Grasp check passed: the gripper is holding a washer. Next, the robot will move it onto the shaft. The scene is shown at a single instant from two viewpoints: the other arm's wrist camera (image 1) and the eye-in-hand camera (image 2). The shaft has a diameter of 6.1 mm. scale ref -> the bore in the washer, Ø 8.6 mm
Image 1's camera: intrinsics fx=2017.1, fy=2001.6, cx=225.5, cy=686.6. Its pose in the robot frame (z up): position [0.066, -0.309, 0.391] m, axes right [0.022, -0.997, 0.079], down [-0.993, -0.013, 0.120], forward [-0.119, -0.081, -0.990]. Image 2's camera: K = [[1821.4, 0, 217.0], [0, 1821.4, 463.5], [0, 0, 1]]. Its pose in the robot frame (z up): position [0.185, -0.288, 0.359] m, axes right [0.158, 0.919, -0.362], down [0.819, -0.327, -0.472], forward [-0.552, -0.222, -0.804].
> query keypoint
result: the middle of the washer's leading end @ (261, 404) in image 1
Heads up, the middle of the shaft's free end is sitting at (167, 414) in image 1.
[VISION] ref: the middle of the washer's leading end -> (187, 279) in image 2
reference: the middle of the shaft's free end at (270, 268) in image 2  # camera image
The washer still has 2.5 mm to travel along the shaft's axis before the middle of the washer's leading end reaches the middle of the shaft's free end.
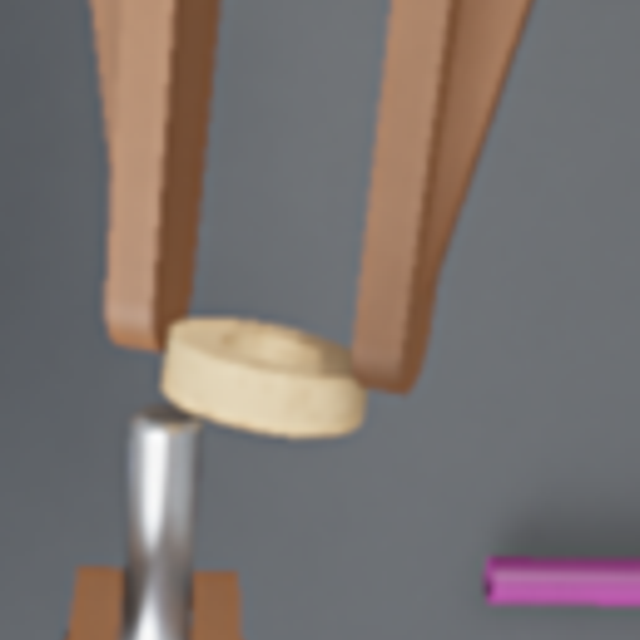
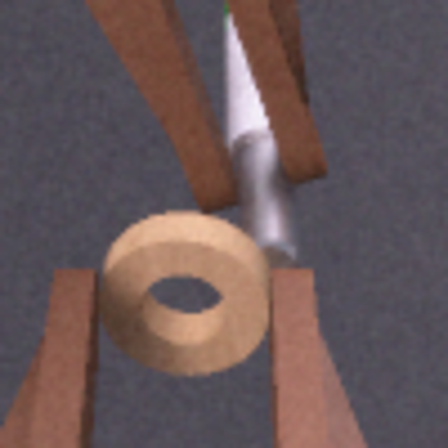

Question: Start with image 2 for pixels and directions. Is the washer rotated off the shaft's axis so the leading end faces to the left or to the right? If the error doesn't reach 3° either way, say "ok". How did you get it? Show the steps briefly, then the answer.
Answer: Leading end at (187, 279)
10 mm back along its center line: (178, 344)
If it were straight, that would be at (186, 332)
The difference has a component of 8.4 px to the left
At about 10.5 px/mm, that's 8.4 / 10.5 = 0.8 mm
Its tail end leans asin(0.8 / 10) = 5° that way, so its leading end points to the right
Final answer: right
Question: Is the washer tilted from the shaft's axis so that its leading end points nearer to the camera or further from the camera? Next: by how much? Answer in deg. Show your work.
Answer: Leading end at (187, 279)
10 mm back along its center line: (178, 344)
If it were straight, that would be at (186, 332)
The difference has a component of 12.6 px further from the camera
At about 8.99 px/mm, that's 12.6 / 8.99 = 1.4 mm
Its tail end leans asin(1.4 / 10) = 8° that way, so its leading end points nearer to the camera
Final answer: nearer, 8°
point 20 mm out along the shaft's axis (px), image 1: (178, 180)
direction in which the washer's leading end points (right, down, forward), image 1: [-0.18, 0.91, 0.39]
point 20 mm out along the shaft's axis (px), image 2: (275, 375)
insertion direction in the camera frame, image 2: [0.00, -0.58, 0.82]
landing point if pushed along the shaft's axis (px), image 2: (188, 267)
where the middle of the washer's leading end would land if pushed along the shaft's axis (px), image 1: (259, 432)
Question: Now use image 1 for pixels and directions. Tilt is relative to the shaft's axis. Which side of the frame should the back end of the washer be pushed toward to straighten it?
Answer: Left
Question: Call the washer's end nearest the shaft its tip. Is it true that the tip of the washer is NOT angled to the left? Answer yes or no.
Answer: no
